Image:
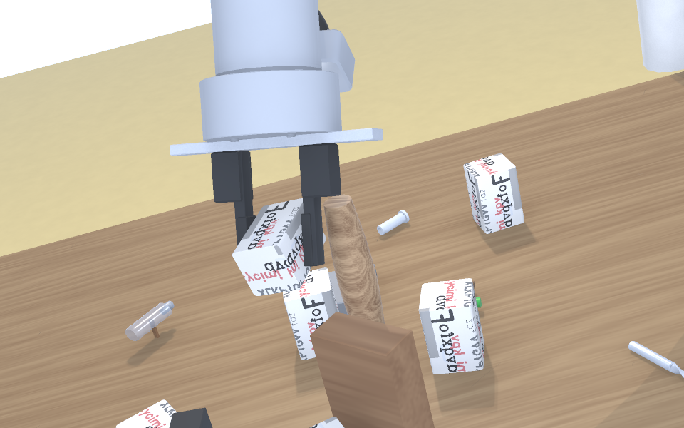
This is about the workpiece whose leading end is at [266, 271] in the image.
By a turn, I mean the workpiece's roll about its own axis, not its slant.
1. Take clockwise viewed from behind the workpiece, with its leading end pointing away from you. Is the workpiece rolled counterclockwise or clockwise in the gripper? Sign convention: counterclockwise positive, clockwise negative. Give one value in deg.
-9
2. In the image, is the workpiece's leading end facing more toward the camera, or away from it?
toward
